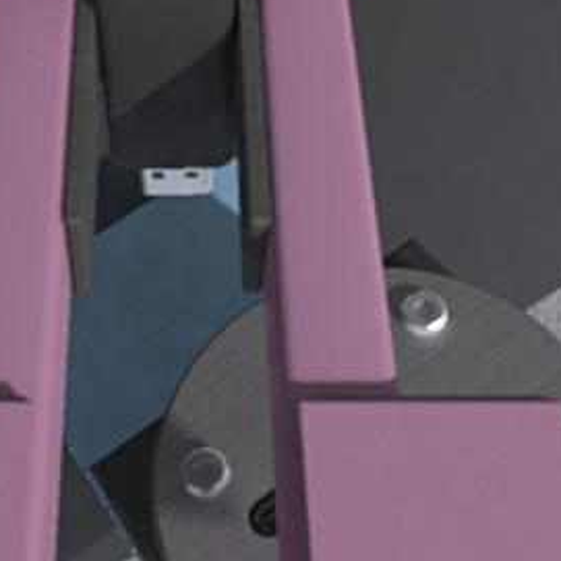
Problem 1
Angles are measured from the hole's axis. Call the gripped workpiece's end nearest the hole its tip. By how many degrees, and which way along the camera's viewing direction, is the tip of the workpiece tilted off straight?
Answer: 3.1° toward the camera
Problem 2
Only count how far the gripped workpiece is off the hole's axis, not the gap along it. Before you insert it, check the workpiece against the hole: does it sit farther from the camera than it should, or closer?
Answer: Farther
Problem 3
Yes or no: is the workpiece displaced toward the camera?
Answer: No
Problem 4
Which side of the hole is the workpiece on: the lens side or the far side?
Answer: the far side
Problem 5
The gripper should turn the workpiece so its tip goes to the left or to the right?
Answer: So the tip goes to the right.
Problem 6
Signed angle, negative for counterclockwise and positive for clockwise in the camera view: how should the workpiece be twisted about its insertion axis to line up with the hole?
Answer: -32.8°
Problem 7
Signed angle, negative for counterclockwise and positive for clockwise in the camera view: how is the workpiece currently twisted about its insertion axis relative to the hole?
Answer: 32.8°
